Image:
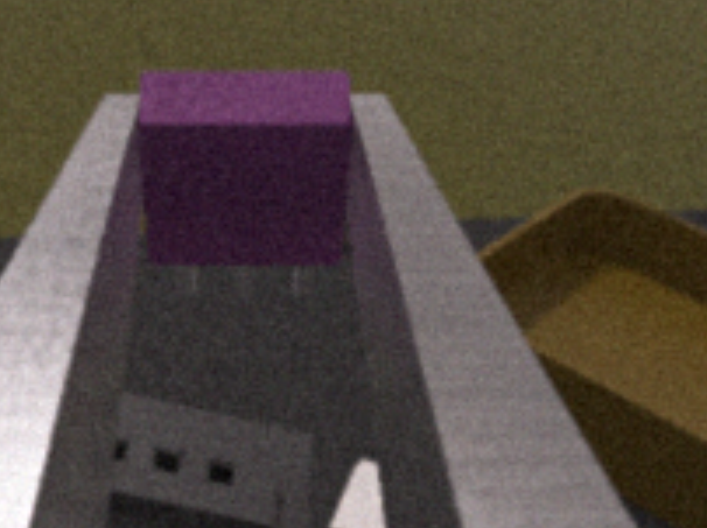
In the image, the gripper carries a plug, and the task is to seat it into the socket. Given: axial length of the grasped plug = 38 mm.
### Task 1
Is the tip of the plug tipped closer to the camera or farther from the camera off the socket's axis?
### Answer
Farther
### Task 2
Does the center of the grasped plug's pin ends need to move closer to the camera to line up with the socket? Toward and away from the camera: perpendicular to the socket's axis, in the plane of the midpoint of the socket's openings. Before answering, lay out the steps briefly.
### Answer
Tip at (245, 288), socket at (168, 460)
Gap along the axis ≈ 29.5 mm
Pushed straight in, it lands at (200, 444)
Its miss has a component of 24.0 px farther from the camera
Scale that way ≈ 4.88 px/mm
Offset = 24.0 / 4.88 = 4.9 mm
Answer: Yes
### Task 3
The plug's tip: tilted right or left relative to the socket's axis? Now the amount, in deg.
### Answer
Right, 10°
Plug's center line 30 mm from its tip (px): (245, 139)
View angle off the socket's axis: 46°
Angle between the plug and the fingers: 67°
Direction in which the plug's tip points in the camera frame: [0.00, 0.72, 0.70]
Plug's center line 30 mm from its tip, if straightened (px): (297, 103)
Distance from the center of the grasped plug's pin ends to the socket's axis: 6.3 mm
